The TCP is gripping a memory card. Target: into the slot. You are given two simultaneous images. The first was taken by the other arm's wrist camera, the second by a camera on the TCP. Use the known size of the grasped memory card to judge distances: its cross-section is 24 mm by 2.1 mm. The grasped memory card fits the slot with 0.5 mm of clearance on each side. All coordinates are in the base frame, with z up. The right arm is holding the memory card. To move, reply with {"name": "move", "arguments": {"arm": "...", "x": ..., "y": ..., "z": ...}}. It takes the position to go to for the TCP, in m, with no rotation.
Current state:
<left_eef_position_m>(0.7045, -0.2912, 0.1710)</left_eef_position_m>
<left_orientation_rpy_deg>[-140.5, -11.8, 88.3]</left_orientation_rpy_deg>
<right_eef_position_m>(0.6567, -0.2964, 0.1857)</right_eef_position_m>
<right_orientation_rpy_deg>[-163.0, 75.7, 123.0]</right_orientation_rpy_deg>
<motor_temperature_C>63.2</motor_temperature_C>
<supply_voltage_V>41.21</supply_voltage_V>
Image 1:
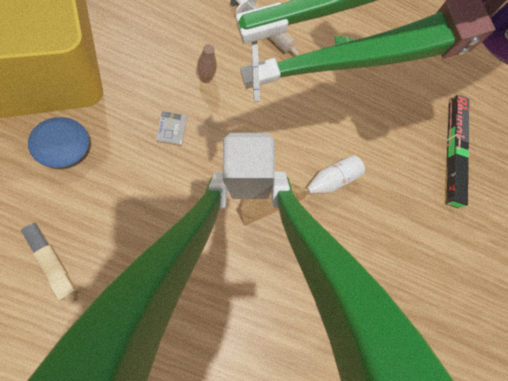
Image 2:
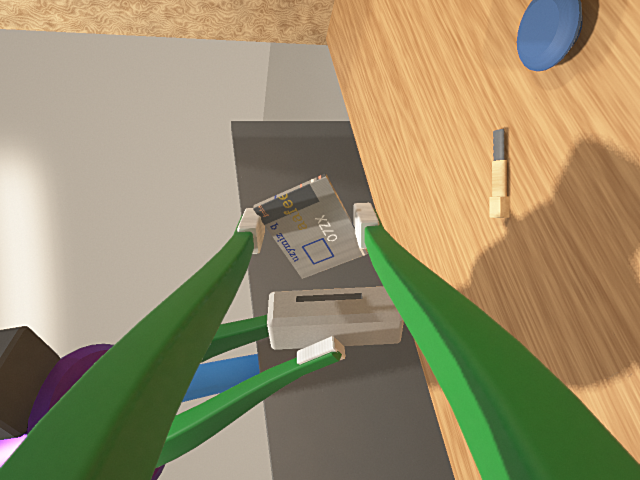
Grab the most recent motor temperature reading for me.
63.2 C
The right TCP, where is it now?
(0.6567, -0.2964, 0.1857)
